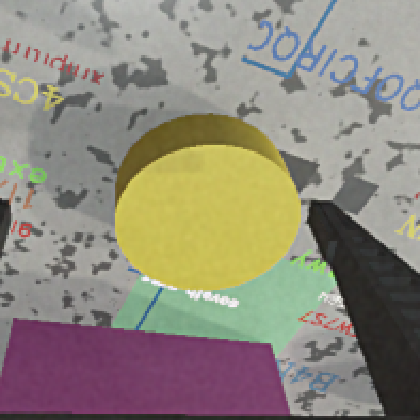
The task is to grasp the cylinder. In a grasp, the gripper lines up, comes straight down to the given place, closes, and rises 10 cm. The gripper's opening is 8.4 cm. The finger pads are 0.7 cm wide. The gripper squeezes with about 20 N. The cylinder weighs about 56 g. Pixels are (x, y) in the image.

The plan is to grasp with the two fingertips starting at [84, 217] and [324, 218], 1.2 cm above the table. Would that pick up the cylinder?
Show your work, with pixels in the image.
Way in: clear.
The fingers overlap it by 0.8 cm from their tips.
Width at the pads: 6.0 cm
Once gripped, the pads press on it head-on.
Weight: about 56 g
Center of mass: [203, 205], 0.4 cm horizontally from the middle of where it's gripped
The pads can hold that.
Answer: Yes
